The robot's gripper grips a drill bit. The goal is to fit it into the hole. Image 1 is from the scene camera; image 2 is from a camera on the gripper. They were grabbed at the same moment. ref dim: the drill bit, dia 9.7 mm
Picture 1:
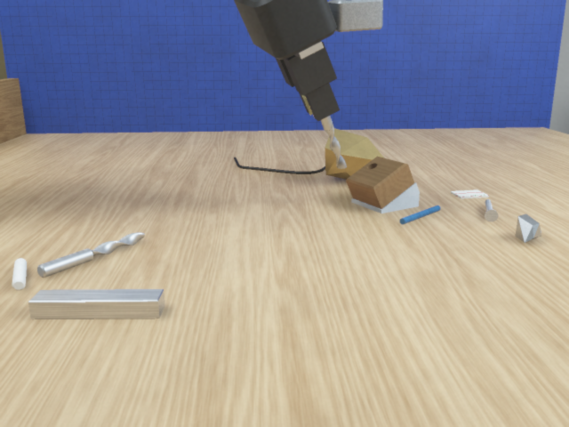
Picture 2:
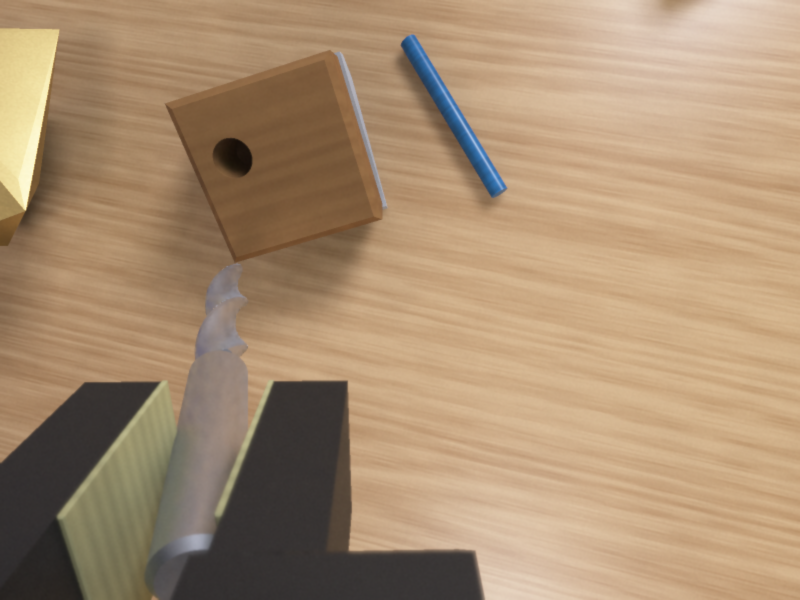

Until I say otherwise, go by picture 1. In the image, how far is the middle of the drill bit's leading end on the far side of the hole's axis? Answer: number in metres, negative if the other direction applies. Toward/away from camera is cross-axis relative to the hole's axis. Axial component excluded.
-0.006

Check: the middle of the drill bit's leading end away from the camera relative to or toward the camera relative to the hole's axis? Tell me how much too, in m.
0.006 m toward

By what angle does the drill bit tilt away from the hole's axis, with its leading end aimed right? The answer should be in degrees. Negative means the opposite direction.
-3

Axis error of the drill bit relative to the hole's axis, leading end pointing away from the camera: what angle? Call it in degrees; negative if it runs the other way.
14

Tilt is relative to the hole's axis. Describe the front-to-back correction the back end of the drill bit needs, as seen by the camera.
Leaning away from the camera

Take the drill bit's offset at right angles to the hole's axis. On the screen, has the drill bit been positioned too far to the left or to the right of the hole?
It has been positioned too far to the left.
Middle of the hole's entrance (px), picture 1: (372, 166)
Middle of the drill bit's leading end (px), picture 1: (342, 167)
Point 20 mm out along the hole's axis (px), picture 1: (365, 149)
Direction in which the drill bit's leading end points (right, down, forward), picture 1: [0.32, 0.67, 0.67]
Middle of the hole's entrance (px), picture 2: (232, 158)
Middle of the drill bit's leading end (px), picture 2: (229, 278)
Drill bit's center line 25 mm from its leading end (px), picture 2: (225, 314)
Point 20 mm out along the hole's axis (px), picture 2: (208, 168)
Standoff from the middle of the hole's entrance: 0.015 m
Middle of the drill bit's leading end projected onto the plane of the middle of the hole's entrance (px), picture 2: (244, 260)
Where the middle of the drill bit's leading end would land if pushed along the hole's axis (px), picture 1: (347, 179)
